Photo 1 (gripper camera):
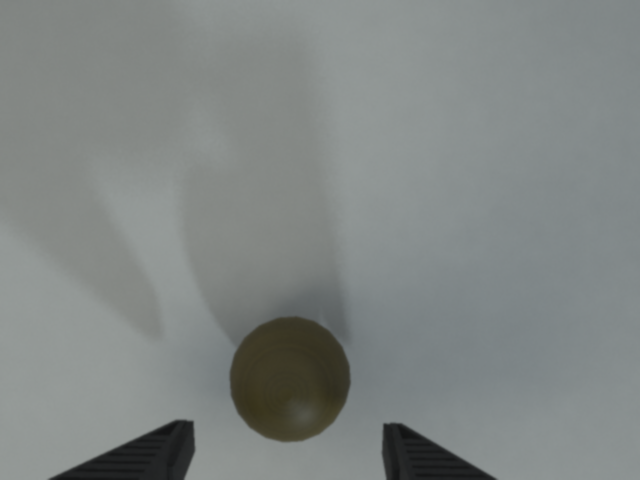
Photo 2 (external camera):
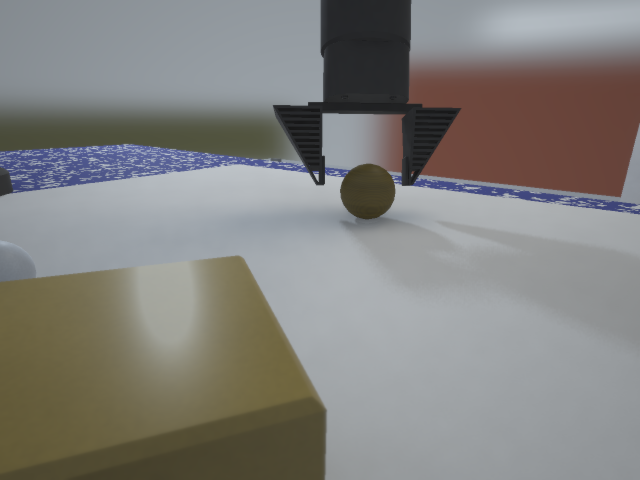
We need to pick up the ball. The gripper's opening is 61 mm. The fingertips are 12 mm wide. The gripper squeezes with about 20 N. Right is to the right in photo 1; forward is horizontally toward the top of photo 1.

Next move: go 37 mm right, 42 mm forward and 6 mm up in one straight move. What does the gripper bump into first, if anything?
The ball
